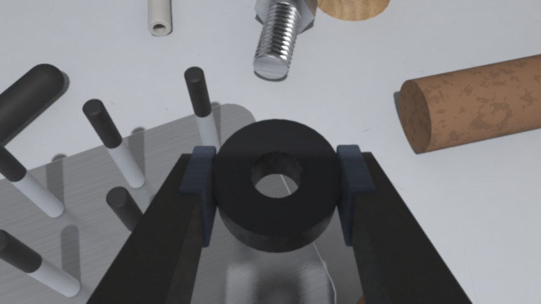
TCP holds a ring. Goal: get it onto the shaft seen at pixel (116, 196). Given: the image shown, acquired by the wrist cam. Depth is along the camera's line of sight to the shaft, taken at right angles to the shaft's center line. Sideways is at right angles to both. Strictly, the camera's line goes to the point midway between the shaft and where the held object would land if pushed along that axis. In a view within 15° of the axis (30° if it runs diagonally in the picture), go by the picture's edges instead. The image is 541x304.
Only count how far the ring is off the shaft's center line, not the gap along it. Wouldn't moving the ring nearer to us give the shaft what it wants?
No
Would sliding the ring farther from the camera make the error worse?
No
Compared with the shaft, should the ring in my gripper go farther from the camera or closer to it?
It should go farther from the camera.
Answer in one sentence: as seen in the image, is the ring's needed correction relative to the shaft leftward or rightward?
Its needed correction is leftward.
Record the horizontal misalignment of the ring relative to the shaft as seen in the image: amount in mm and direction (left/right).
37 mm right
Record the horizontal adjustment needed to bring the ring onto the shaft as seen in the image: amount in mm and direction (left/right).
37 mm left
